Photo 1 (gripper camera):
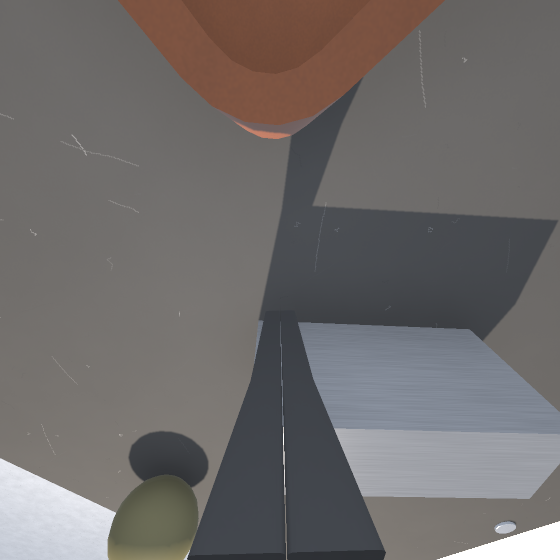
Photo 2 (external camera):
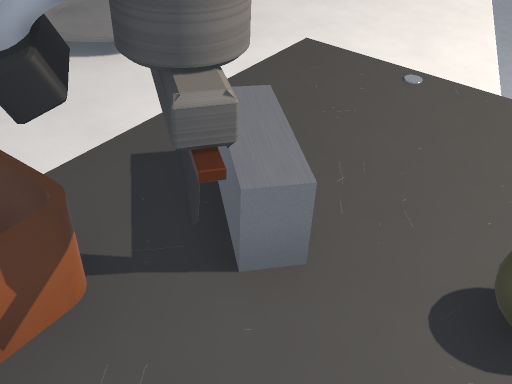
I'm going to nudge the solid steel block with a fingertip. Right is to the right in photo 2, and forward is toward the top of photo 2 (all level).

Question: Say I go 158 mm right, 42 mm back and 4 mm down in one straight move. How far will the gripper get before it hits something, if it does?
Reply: About 25 mm
